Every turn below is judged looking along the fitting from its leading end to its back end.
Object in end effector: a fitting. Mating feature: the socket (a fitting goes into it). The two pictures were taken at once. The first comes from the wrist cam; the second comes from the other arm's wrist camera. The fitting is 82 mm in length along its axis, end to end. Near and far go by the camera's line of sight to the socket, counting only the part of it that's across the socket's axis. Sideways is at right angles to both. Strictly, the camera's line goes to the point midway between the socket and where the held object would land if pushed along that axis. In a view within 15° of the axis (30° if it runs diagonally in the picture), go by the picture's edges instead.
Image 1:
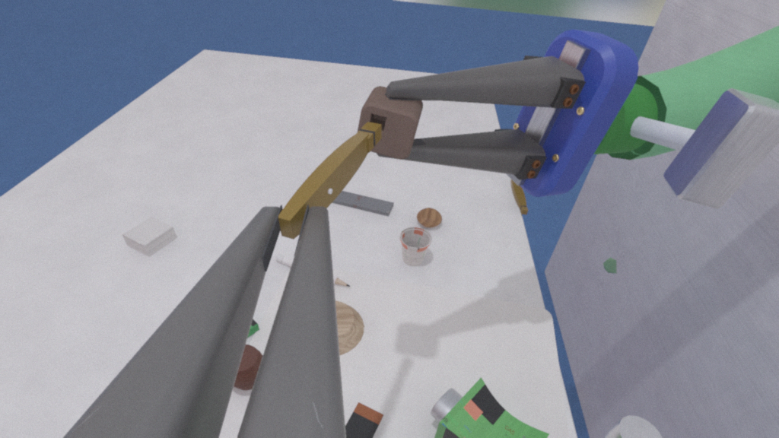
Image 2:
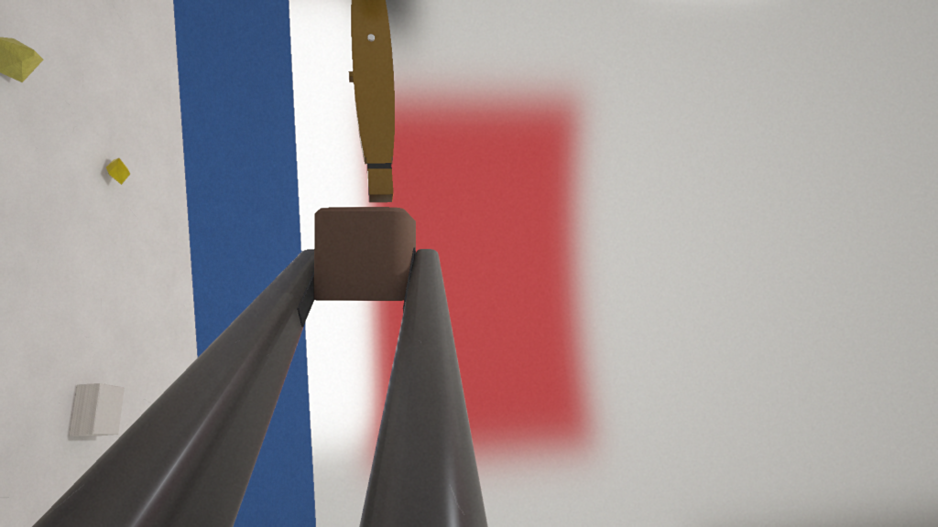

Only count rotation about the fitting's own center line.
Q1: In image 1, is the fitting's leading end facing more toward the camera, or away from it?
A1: Away
